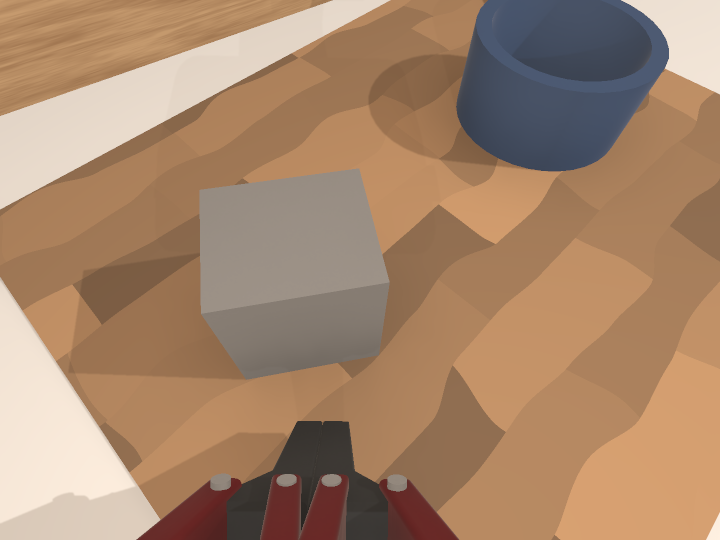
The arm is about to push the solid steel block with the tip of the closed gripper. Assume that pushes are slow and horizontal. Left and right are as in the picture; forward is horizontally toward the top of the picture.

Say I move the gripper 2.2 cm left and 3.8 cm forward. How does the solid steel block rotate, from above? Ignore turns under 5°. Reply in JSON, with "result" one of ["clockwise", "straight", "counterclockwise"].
{"result": "clockwise"}

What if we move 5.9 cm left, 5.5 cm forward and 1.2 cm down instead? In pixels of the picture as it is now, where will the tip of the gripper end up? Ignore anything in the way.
(186, 312)

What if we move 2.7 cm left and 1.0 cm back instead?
(234, 482)

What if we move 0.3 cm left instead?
(314, 449)
